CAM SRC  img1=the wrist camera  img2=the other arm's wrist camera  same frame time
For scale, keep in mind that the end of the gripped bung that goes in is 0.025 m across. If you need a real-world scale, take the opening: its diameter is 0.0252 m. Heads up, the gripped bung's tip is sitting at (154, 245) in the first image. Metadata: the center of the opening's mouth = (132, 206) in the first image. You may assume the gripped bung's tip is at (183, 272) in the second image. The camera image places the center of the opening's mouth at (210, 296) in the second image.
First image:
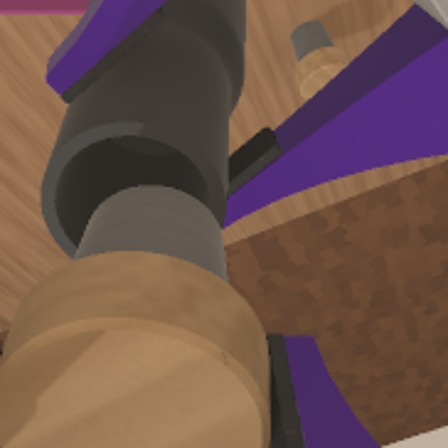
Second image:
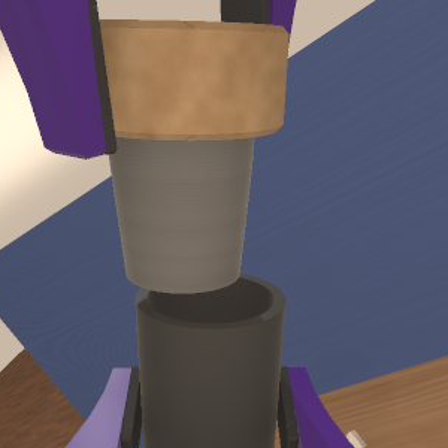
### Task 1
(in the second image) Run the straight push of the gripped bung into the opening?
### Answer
No. Move the gripped bung 5 mm to the right. Then push it straight in.
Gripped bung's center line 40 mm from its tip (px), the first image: (128, 426)
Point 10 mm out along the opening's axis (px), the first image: (126, 241)
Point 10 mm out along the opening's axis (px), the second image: (211, 247)
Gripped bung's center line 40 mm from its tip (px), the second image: (179, 34)
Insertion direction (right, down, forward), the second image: [-0.02, 0.88, 0.48]
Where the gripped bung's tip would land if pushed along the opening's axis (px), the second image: (183, 297)
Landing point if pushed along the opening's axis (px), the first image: (156, 227)
